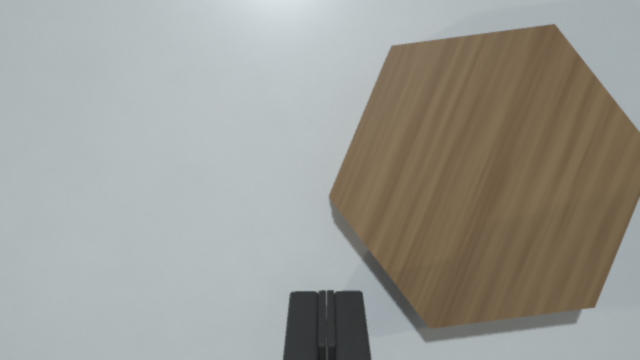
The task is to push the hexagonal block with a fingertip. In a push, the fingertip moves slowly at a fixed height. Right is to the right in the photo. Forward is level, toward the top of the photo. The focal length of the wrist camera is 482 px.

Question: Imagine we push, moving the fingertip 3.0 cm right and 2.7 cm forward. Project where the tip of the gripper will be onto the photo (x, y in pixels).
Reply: [430, 226]

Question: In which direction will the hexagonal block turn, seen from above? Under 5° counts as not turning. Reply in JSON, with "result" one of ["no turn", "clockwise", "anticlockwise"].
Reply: {"result": "no turn"}

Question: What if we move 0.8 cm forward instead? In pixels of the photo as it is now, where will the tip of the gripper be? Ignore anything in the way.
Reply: [326, 293]
